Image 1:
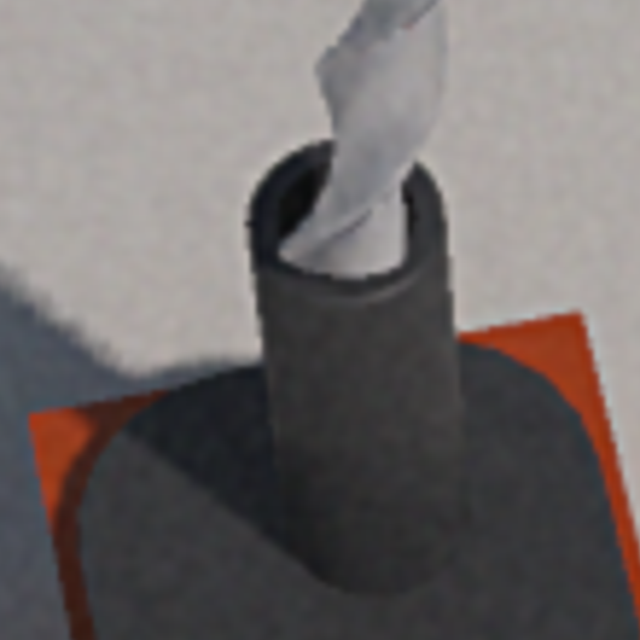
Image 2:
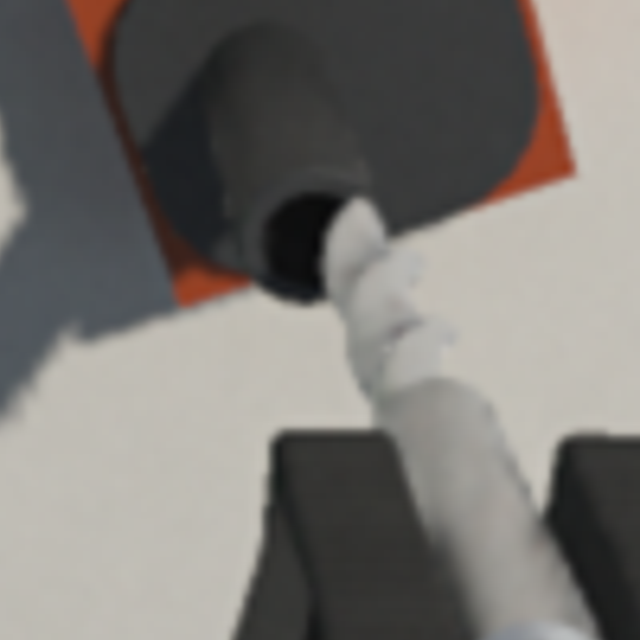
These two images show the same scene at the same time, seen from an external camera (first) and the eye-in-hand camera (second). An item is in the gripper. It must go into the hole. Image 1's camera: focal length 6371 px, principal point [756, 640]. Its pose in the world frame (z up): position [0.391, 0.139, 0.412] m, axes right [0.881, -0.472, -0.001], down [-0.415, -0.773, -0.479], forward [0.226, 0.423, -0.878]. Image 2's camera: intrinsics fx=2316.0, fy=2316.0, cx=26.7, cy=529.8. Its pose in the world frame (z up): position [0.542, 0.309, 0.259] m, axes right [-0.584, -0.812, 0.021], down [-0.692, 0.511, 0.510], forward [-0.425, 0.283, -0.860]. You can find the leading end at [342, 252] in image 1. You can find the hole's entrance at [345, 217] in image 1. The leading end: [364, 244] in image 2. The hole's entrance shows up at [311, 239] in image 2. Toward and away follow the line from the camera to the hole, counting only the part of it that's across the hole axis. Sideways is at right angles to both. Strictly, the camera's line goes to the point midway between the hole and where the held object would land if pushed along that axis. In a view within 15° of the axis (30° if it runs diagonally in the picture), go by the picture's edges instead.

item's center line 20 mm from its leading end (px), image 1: [384, 54]
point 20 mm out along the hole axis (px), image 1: [325, 29]
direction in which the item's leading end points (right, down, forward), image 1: [-0.18, 0.51, 0.84]
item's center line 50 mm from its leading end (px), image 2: [440, 448]
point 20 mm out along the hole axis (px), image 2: [346, 350]
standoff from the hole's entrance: 2.2 mm
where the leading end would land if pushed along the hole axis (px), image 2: [360, 233]
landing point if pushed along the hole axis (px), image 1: [344, 272]
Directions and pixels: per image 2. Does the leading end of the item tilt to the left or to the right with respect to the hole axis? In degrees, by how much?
0 degrees
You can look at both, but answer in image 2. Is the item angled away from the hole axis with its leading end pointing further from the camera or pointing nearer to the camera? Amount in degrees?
further, 10 degrees
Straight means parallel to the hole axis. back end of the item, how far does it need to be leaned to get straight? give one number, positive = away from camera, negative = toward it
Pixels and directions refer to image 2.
+10°
